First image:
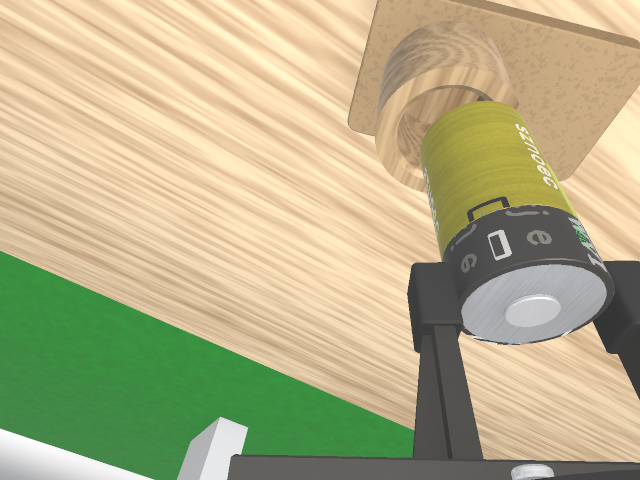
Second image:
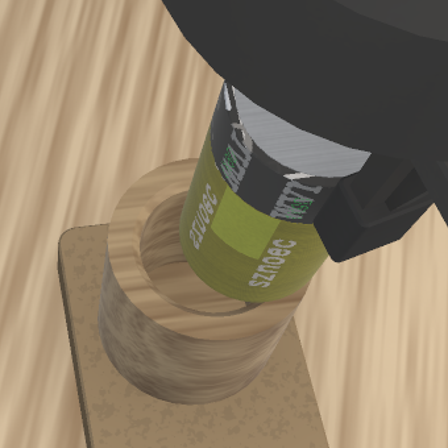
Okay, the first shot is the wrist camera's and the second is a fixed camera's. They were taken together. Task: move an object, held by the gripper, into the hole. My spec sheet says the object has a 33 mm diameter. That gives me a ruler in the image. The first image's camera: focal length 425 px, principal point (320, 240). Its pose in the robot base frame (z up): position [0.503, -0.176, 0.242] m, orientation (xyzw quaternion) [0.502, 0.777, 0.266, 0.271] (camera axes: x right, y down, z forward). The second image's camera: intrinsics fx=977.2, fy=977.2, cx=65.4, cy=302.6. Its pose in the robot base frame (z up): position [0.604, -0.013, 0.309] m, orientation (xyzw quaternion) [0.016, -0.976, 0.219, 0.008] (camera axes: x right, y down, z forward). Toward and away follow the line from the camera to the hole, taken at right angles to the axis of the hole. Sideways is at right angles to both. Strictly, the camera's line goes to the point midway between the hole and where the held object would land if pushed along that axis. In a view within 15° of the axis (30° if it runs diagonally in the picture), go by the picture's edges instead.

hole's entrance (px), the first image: (445, 137)
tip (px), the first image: (472, 147)
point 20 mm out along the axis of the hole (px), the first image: (449, 169)
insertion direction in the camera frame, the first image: [0.15, -0.69, 0.71]
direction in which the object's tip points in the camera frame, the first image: [0.03, -0.73, 0.68]
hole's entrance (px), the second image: (211, 244)
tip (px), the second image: (252, 233)
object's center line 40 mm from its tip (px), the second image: (294, 152)
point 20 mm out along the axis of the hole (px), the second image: (225, 201)
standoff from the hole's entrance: 13.8 mm
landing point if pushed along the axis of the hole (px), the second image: (240, 261)
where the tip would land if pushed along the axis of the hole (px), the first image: (468, 126)

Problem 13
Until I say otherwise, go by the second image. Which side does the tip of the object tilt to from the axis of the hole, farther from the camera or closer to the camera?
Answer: farther

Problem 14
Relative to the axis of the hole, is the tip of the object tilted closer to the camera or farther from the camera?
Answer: farther

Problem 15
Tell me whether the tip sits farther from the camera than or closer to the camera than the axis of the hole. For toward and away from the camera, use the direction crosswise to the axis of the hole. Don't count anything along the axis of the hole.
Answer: closer

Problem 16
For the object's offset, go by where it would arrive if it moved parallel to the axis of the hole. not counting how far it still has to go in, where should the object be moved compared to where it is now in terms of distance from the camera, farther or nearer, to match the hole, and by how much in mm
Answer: farther, 1.8 mm
